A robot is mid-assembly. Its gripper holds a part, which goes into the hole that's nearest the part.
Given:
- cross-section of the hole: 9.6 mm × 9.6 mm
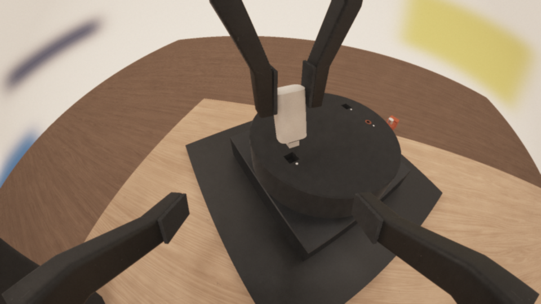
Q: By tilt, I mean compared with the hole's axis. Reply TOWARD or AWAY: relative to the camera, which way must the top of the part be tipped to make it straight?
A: TOWARD
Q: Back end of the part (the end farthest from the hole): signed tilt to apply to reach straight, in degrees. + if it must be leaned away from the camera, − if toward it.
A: -7°
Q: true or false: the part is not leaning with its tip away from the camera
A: true
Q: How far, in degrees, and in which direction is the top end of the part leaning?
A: 7° to the left
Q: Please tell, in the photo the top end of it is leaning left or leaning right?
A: left
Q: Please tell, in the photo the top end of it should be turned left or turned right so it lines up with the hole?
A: right
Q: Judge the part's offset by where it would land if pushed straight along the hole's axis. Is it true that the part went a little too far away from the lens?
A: Yes
